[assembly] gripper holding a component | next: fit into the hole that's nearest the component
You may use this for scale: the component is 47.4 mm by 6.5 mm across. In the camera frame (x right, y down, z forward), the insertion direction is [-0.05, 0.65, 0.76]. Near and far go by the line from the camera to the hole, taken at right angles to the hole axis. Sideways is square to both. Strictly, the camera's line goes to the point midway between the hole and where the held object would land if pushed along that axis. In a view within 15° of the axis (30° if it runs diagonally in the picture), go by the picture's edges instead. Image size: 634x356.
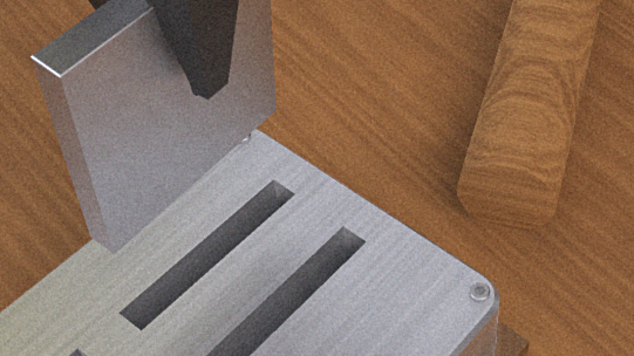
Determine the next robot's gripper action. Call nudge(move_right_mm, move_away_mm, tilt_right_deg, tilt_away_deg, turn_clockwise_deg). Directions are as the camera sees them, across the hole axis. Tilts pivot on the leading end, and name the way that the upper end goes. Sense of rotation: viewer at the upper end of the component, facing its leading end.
nudge(0.0, 0.0, -3, 6, 3)
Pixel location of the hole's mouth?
(211, 250)
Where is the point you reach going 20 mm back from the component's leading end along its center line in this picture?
(178, 112)
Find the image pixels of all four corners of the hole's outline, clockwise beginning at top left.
(118, 312), (273, 179), (295, 194), (141, 330)
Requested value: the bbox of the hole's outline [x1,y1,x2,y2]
[118, 179, 295, 330]
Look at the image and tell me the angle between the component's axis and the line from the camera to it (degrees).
35.1
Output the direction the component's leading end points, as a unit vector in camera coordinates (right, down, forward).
[-0.14, 0.59, 0.80]
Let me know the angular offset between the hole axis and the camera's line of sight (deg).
36.4
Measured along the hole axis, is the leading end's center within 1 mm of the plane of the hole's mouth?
no
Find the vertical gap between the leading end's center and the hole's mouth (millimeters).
30
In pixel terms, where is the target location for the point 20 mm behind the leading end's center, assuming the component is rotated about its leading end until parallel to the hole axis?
(170, 106)
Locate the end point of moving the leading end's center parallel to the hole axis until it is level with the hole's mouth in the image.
(211, 250)
